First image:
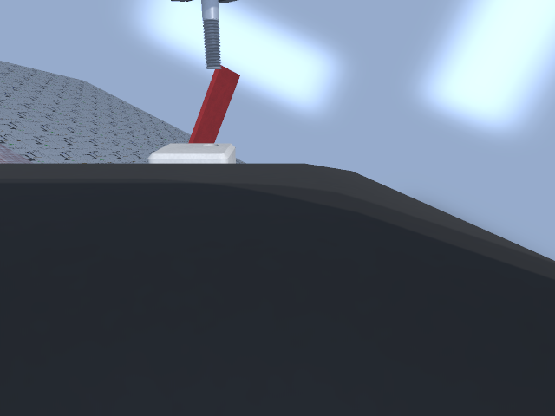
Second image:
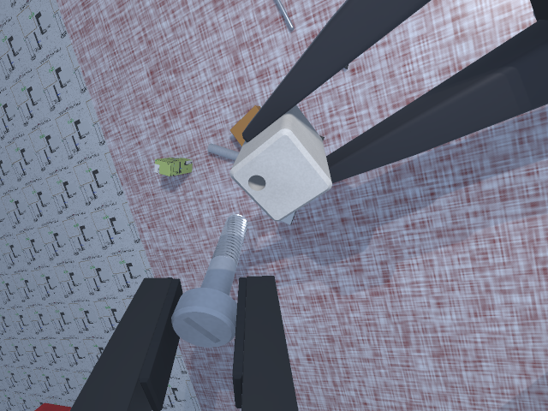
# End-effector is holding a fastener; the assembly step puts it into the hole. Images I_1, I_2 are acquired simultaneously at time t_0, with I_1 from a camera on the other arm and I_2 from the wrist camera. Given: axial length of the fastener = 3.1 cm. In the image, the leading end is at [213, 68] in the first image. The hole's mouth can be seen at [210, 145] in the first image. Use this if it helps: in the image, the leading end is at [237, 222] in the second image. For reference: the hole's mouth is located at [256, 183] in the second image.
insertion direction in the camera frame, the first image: [0.00, 0.94, 0.34]
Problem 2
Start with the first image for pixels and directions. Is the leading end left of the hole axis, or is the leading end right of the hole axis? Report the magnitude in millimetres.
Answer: 3 mm right
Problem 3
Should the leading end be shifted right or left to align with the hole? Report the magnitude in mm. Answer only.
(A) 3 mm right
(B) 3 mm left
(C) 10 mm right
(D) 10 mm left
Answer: B
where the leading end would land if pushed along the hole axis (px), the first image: [217, 145]
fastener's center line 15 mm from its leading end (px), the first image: [211, 22]
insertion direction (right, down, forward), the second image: [0.08, -0.53, 0.85]
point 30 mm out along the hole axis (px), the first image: [205, 62]
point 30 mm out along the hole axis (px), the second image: [242, 235]
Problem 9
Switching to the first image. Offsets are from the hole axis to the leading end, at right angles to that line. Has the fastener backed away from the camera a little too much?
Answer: No
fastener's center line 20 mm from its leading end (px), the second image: [218, 280]
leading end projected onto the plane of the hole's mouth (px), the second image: [251, 176]
